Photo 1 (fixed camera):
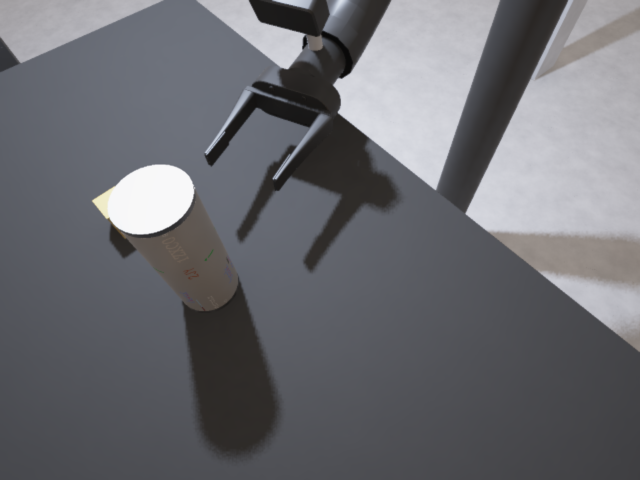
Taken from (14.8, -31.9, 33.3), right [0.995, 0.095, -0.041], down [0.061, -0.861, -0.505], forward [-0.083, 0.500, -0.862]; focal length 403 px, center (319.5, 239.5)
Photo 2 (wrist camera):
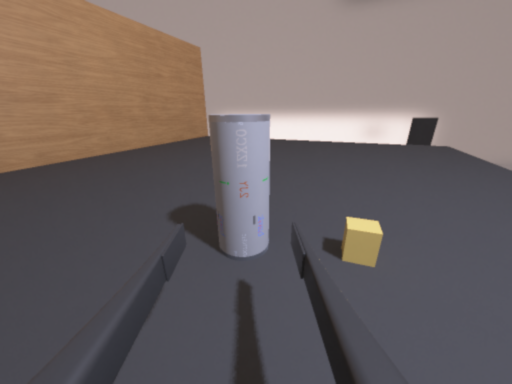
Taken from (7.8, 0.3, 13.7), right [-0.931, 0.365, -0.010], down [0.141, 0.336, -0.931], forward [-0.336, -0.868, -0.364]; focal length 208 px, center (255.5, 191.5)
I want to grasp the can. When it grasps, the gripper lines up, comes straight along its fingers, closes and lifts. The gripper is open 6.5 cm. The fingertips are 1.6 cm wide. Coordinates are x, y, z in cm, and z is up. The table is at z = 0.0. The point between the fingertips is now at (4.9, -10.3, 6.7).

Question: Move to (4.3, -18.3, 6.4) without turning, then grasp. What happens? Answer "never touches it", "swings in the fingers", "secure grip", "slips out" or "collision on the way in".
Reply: collision on the way in
